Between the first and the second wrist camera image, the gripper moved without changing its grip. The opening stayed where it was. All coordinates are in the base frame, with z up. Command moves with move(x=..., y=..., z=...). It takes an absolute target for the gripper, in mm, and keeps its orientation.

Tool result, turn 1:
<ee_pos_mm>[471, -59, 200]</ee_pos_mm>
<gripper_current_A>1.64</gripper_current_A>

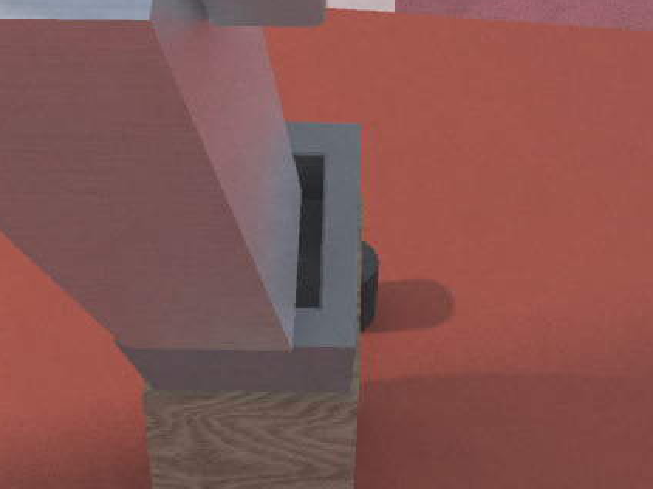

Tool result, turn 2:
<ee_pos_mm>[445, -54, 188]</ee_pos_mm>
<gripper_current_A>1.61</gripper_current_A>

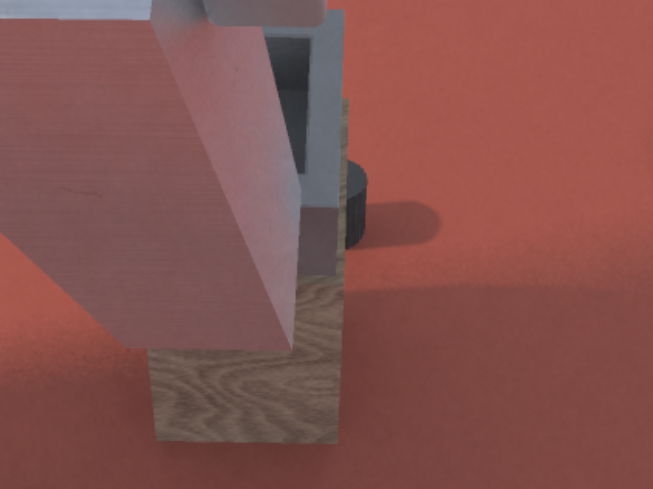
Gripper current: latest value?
1.61 A
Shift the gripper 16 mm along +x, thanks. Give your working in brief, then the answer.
Now at [445, -54, 188]
Move by [16, 0, 0]
x: 445 + 16 = 461
y: -54 + 0 = -54
z: 188 + 0 = 188
So: move(x=461, y=-54, z=188)
